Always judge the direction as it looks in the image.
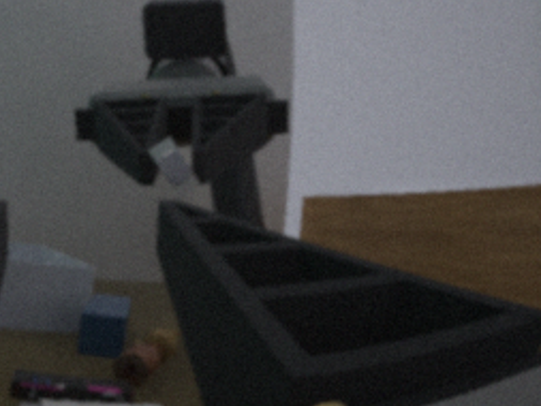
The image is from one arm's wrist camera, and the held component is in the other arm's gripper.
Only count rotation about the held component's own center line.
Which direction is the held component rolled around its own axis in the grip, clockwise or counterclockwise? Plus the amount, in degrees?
counterclockwise, 31 degrees
